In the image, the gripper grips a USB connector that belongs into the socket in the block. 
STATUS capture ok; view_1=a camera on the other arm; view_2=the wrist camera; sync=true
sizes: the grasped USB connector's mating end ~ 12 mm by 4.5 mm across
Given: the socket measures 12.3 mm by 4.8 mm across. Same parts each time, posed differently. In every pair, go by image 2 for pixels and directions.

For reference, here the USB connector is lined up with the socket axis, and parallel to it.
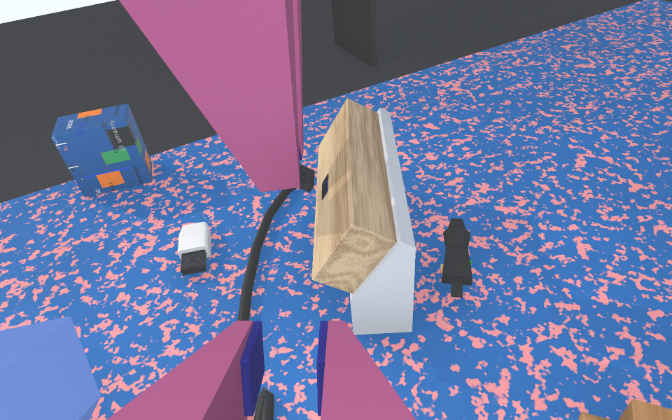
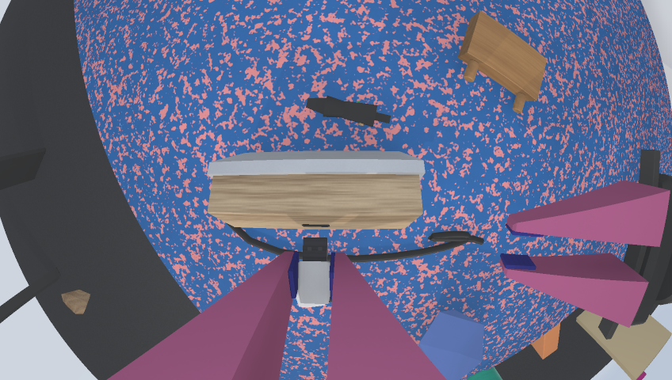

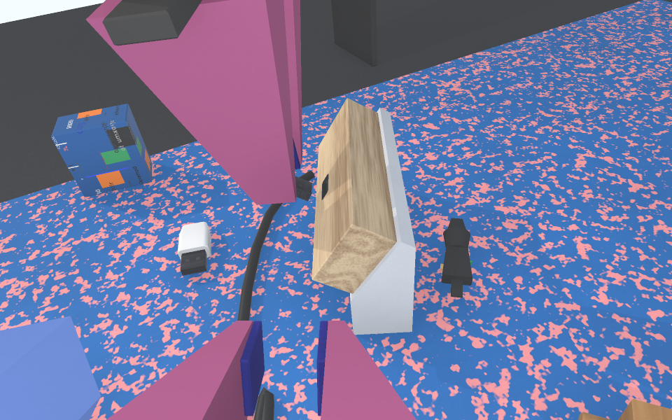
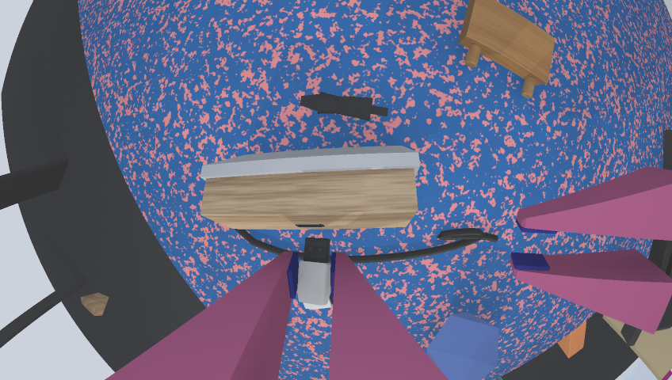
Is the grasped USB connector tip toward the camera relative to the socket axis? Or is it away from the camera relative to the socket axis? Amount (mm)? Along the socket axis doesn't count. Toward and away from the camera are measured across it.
Away, 3 mm

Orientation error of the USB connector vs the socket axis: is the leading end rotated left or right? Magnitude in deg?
Right, 3.4°

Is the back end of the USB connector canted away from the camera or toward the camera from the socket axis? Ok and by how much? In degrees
Away, 4.6°

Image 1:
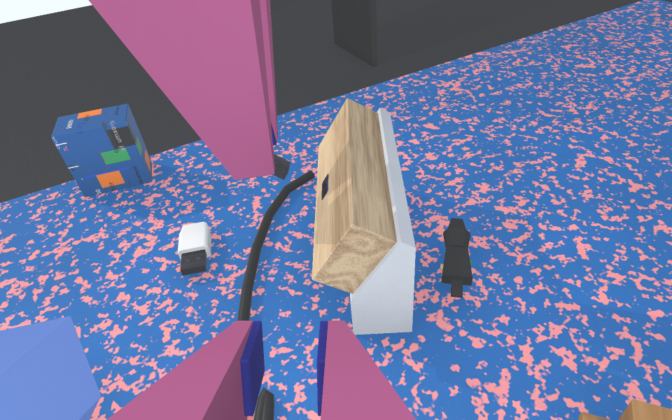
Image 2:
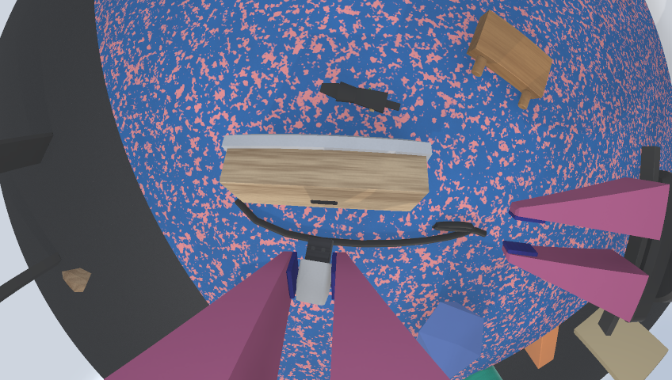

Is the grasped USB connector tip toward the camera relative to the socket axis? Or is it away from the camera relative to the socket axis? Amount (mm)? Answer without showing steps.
0 mm

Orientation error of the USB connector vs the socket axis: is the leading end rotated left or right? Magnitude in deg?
Right, 5.9°

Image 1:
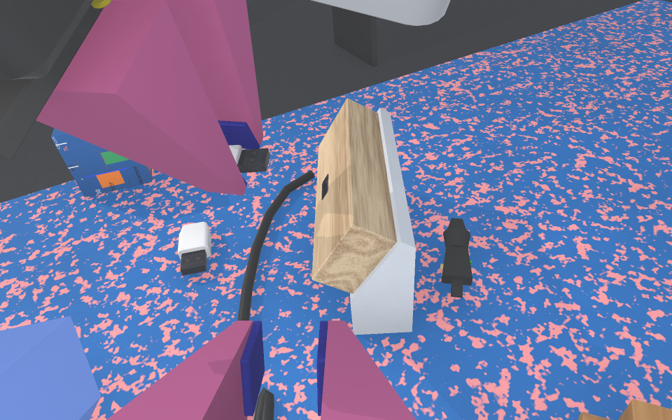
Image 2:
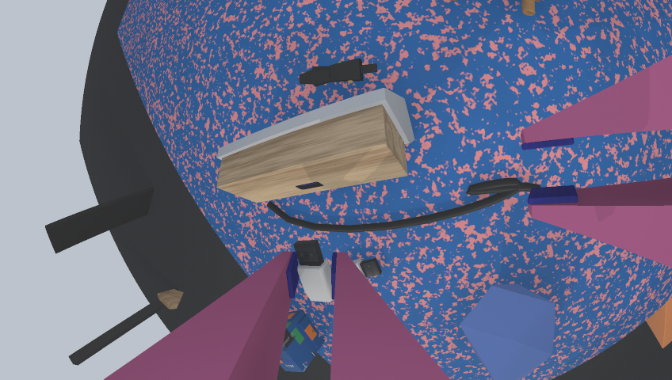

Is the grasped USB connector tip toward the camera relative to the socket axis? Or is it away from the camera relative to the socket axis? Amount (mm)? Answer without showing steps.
Toward, 1 mm

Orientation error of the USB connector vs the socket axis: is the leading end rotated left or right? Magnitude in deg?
Left, 17.4°

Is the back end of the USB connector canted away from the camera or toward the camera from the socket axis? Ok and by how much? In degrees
Away, 28.3°
